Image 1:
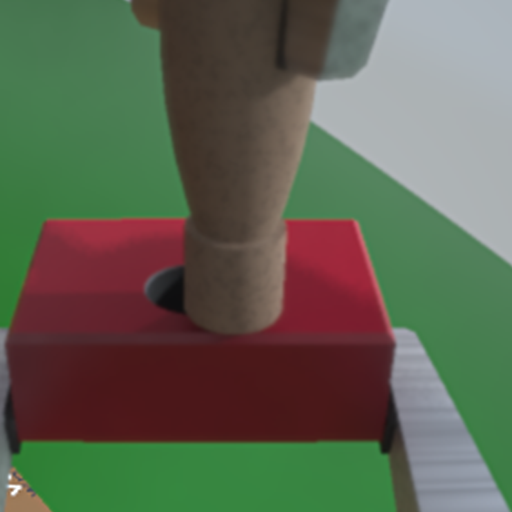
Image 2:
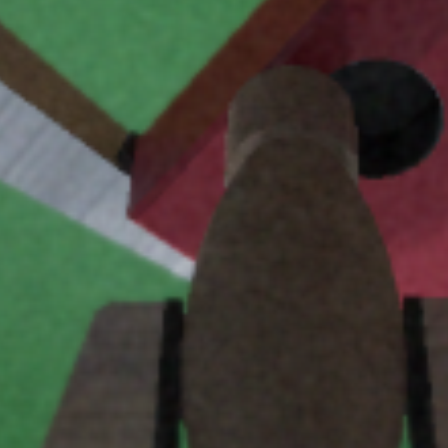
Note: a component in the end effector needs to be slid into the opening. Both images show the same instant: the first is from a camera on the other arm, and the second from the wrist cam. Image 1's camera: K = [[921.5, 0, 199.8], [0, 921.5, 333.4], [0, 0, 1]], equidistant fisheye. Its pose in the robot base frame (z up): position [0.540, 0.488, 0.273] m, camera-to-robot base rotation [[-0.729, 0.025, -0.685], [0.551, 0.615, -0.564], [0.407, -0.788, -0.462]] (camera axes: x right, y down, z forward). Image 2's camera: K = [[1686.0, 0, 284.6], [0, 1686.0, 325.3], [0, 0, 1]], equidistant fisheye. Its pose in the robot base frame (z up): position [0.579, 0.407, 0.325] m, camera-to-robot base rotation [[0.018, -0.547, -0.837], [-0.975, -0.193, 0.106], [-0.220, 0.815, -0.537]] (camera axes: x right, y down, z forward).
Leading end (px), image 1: [232, 308]
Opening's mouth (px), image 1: [195, 288]
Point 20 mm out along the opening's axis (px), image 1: [194, 139]
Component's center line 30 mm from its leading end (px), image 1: [239, 65]
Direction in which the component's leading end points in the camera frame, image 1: [-0.01, 0.84, 0.55]
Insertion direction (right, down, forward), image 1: [0.00, 0.83, 0.55]
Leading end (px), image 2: [291, 118]
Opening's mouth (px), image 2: [376, 119]
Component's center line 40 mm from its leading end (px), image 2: [294, 392]
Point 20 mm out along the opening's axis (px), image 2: [387, 237]
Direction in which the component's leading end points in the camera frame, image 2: [0.00, -0.59, 0.80]
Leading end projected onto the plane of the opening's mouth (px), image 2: [291, 113]
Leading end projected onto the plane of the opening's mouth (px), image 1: [232, 315]

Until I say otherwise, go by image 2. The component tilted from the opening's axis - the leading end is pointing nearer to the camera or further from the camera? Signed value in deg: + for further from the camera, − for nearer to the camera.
-1

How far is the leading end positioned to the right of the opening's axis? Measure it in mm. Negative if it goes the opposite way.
-7.8

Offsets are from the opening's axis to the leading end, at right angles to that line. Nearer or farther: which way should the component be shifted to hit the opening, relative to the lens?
Farther
